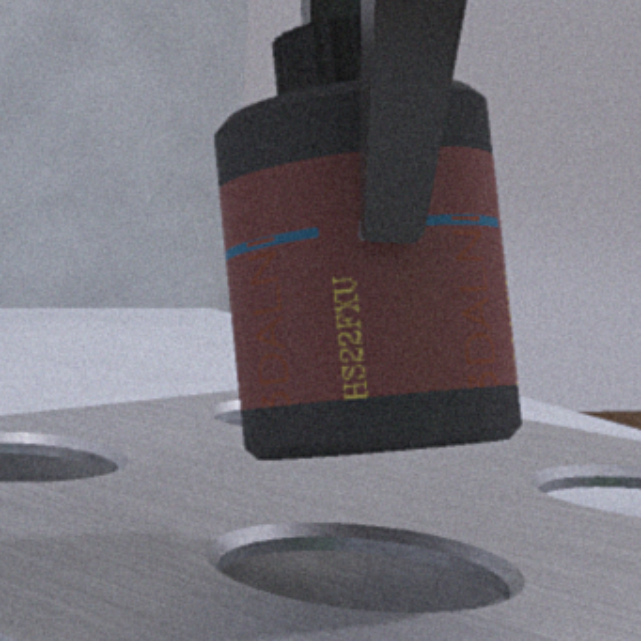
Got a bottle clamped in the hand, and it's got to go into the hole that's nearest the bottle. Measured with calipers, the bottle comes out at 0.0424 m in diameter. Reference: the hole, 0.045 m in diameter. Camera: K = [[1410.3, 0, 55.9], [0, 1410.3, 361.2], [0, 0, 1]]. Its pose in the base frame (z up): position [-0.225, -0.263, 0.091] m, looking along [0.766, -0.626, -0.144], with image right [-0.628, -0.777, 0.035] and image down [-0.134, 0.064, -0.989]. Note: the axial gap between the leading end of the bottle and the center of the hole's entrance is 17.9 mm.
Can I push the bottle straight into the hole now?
No. Tilt the bottle's upper end 10° right and 10° towards the camera, pivoting on its lower end. Shift the bottle 2 mm left and 2 mm towards the camera. Then slide it straight in.
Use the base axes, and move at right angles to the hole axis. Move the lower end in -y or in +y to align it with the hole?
+y
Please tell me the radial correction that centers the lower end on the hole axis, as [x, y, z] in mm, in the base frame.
[0.4, 2.6, 0.0]
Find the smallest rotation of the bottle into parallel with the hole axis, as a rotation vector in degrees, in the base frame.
[-2, -14, 0]
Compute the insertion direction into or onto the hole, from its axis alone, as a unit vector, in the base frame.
[0.00, 0.00, -1.00]
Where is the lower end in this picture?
(381, 449)
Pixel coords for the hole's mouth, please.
(361, 562)
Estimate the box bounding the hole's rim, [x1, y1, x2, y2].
[218, 525, 511, 608]
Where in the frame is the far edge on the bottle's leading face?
(384, 446)
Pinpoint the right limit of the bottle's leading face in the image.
(509, 438)
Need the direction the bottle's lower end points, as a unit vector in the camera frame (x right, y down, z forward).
[0.09, 0.99, -0.06]
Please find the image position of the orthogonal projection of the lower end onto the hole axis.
(369, 450)
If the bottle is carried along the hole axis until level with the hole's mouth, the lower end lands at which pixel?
(373, 560)
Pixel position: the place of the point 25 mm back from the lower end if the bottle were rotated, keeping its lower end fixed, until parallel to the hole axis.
(392, 289)
